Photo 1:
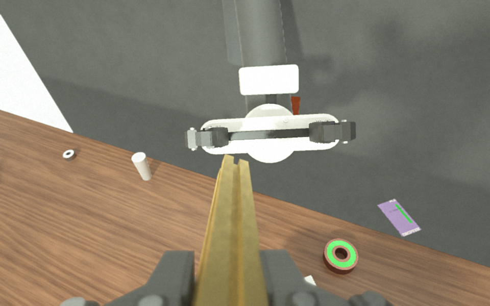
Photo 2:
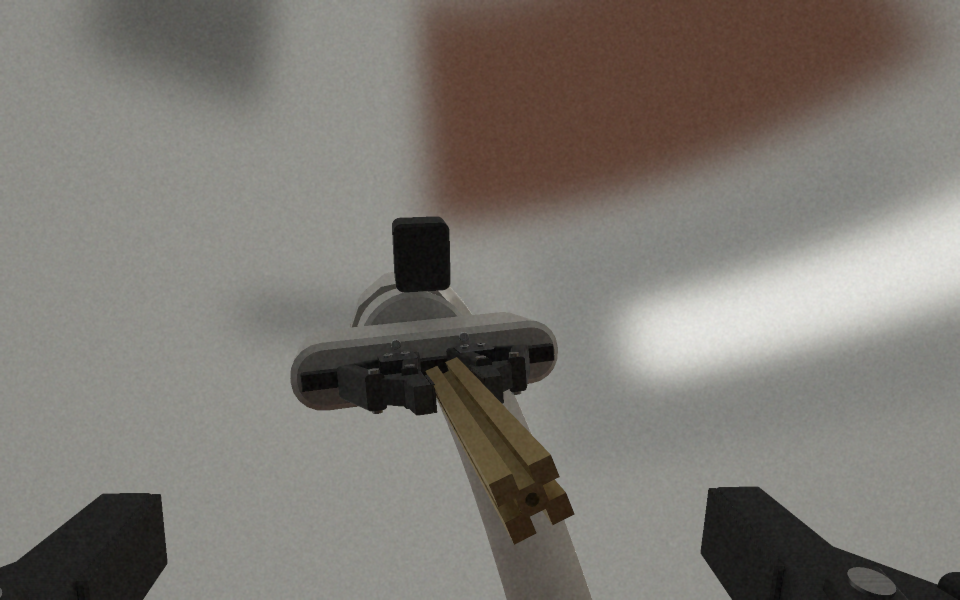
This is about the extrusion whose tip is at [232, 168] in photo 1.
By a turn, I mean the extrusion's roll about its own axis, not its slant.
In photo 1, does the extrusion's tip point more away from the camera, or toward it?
Away

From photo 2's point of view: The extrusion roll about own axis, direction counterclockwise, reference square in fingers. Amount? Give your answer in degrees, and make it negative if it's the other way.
18

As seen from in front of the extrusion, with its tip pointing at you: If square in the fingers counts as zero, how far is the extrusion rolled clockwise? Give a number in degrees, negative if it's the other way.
-18

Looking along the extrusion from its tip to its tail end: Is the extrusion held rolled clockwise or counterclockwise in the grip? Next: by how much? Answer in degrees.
18° counterclockwise

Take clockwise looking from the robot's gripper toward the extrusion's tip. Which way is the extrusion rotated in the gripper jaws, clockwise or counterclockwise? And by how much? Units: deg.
18° clockwise
